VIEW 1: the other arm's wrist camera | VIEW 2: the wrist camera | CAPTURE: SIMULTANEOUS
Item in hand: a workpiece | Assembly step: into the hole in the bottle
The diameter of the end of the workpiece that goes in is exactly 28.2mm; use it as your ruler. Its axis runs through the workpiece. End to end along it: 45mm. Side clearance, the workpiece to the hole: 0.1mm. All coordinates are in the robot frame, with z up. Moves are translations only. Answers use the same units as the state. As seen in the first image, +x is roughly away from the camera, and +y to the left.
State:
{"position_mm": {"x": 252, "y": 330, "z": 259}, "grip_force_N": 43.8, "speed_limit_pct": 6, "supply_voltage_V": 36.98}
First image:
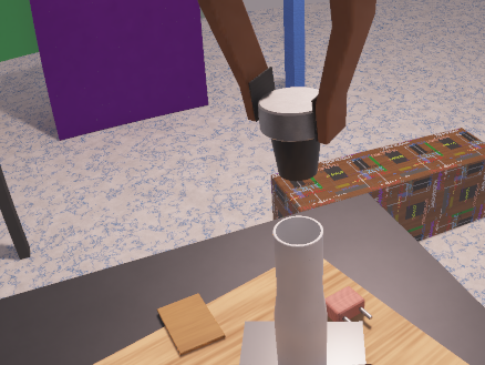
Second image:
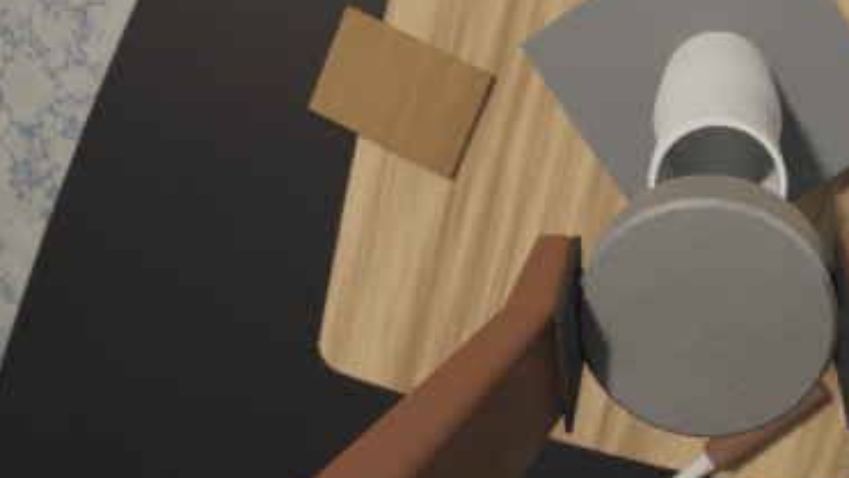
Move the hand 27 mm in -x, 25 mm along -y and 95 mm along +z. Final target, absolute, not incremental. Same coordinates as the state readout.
{"x": 225, "y": 305, "z": 354}
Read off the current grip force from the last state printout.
43.8 N
